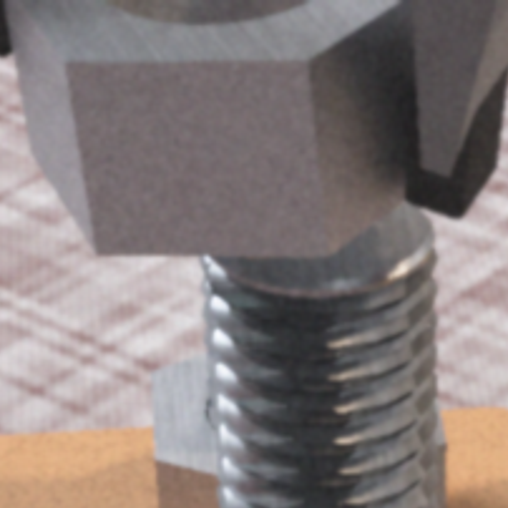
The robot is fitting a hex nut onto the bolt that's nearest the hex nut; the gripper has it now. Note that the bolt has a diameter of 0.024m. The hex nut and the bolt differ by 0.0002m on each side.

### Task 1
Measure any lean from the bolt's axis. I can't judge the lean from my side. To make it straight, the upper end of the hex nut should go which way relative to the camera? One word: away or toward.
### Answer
away
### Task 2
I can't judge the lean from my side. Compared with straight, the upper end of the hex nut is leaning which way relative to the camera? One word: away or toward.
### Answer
toward
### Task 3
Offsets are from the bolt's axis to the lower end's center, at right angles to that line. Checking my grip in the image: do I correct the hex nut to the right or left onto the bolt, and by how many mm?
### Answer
Right, 7.0 mm
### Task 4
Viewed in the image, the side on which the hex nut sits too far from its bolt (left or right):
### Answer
Left
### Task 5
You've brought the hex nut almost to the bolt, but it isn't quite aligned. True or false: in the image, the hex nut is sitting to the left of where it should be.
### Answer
True
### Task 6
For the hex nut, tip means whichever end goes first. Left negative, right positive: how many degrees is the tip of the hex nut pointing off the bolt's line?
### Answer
4°
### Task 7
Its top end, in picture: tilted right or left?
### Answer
left
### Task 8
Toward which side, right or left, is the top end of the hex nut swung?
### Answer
left
